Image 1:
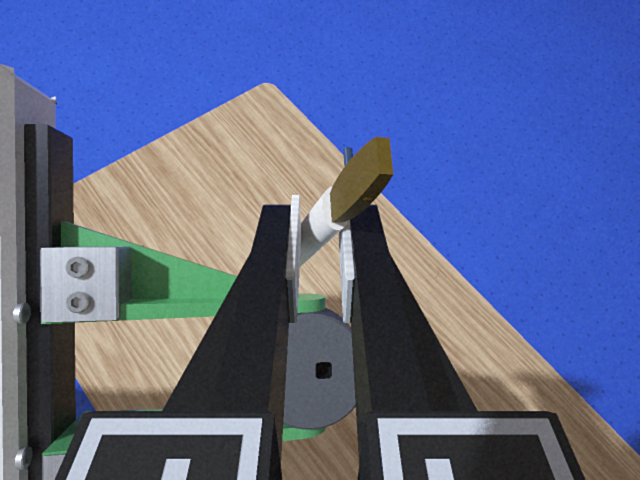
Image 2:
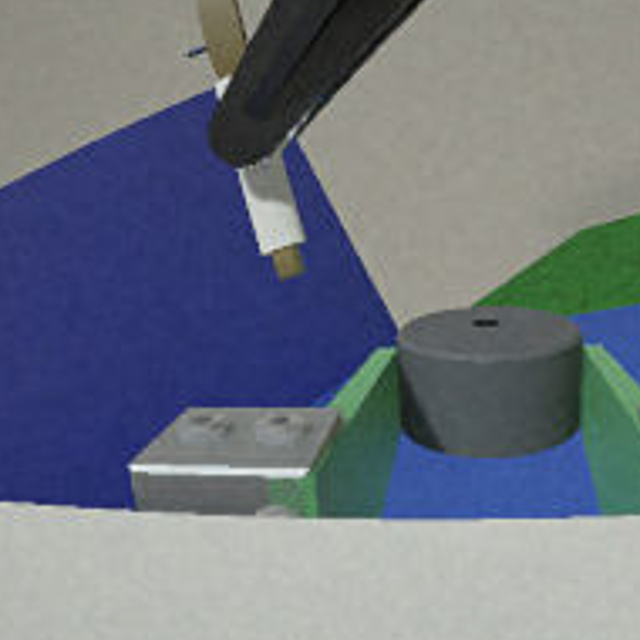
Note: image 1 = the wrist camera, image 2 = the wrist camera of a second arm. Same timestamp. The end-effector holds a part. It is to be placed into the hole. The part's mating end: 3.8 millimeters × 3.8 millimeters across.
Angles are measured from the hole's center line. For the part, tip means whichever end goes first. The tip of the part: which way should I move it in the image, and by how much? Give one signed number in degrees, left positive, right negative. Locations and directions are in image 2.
14.2°

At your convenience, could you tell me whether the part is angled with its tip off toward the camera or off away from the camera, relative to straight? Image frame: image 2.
Toward

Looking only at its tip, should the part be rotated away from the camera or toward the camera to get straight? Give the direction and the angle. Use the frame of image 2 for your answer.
Away from the camera, 13.3°

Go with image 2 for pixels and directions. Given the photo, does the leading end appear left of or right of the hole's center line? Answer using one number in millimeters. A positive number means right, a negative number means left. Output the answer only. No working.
-30.4

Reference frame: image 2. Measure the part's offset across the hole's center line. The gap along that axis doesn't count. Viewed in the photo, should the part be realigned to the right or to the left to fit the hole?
Right

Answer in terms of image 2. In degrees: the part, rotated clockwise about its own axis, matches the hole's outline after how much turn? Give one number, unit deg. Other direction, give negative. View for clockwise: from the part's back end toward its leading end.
0.0

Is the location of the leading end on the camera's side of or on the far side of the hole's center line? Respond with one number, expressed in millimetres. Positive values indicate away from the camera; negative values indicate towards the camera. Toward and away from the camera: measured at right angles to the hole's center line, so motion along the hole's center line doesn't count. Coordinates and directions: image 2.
-4.5

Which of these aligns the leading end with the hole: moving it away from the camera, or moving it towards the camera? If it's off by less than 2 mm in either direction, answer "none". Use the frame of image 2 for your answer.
away
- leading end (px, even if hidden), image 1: (291, 256)
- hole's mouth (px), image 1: (323, 370)
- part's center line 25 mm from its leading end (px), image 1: (321, 223)
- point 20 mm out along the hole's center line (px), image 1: (333, 399)
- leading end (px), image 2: (292, 276)
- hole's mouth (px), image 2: (486, 322)
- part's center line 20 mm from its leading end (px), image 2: (257, 155)
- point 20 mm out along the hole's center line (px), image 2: (484, 201)
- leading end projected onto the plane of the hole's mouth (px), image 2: (297, 340)
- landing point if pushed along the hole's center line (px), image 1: (290, 254)

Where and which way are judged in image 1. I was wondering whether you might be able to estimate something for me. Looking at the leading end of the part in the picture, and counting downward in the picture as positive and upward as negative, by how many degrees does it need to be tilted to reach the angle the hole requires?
-15.9°

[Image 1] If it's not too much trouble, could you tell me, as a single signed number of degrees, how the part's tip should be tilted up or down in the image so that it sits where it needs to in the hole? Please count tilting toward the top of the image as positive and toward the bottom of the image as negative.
+15.9°
